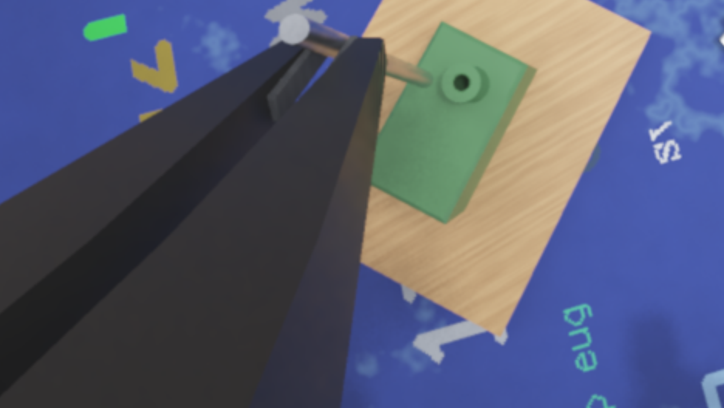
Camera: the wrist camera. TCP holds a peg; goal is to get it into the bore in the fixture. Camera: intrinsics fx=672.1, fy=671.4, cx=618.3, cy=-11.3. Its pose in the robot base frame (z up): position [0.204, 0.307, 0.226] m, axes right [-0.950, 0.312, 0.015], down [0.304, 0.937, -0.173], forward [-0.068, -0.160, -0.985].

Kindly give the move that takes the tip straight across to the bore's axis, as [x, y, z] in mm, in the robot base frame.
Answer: [-3.8, 1.3, 0.0]

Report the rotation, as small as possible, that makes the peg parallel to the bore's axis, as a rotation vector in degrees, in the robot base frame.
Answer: [-3, 1, 0]

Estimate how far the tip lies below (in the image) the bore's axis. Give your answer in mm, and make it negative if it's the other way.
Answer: 0.0

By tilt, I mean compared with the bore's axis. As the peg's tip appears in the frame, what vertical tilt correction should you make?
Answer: Tip tilted up

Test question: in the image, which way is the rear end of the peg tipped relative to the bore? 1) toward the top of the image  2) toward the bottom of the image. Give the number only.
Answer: 1

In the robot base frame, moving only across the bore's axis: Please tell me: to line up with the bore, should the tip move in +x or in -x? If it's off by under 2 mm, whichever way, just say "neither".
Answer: -x

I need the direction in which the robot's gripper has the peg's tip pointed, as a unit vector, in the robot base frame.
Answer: [0.02, 0.06, -1.00]

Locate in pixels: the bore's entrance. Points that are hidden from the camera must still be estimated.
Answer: (461, 82)

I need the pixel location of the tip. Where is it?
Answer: (424, 79)

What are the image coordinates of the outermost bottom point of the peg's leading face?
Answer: (424, 88)

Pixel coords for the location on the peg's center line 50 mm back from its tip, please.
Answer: (343, 48)

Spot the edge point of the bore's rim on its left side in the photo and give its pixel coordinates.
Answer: (452, 82)

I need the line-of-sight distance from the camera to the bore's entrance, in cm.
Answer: 18.6 cm

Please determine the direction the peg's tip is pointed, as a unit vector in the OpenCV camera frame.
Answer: [-0.02, 0.23, 0.97]

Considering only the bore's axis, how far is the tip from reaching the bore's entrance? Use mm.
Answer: Can't tell exactly from nearly end-on: about 11 to 30 mm. A look from the side would help.

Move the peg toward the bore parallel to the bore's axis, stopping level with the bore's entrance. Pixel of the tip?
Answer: (446, 82)

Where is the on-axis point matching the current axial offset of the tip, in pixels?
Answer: (441, 79)

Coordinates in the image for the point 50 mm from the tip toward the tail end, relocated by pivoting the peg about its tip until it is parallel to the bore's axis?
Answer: (341, 66)
